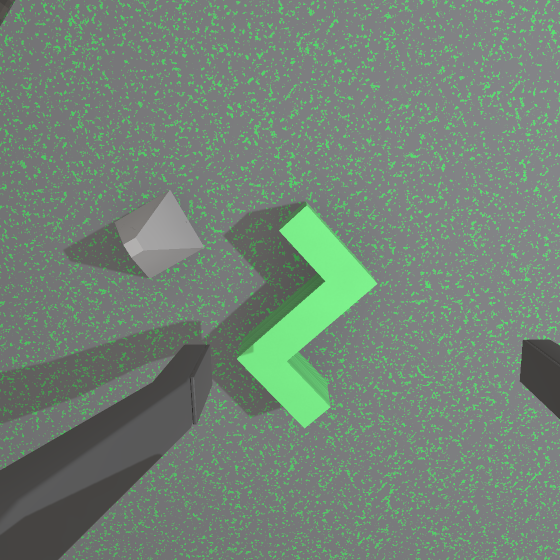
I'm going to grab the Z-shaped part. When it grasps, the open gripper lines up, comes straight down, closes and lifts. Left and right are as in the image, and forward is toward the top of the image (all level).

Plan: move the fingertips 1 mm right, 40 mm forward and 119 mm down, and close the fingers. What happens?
It slips out as the fingers close.
